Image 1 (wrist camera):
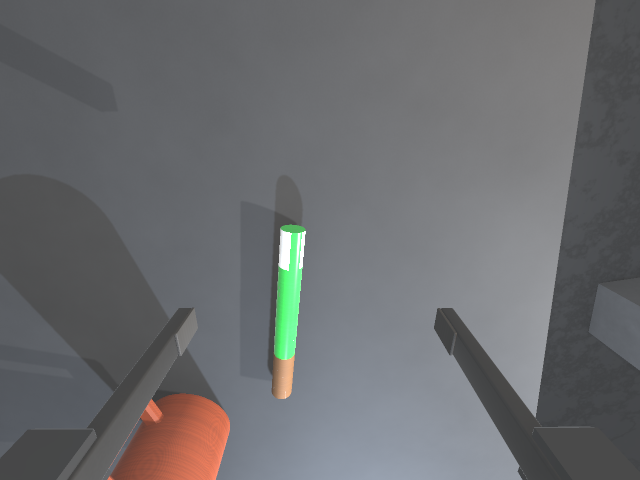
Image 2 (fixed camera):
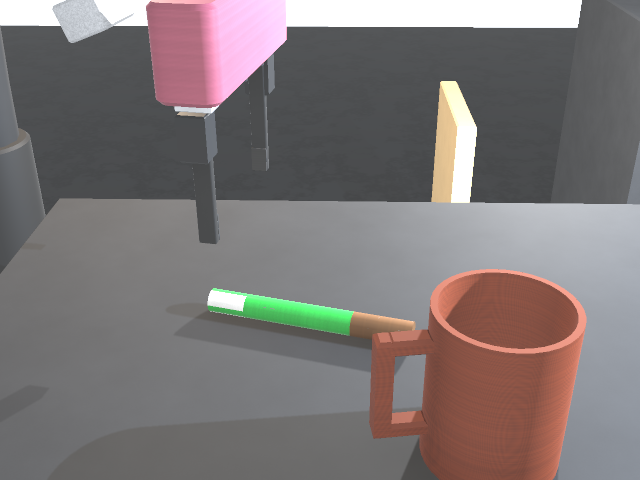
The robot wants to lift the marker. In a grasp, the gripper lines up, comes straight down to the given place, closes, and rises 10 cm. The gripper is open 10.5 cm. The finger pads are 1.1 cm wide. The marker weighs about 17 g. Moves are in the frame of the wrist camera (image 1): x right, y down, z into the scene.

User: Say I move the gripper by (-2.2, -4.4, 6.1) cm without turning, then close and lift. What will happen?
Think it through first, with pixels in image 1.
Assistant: Open fingertips: (203, 224) and (364, 225)
Their height above the table: 0.4 cm
Way in: clear.
The fingers overlap it by 1.2 cm from their tips.
Width at the pads: 1.5 cm
Once gripped, the pads press on it head-on.
Weight: about 17 g
Center of mass: (286, 319), 6.9 cm horizontally from the middle of where it's gripped
The pads can hold that.
Answer: It's held firmly, and lifts cleanly.
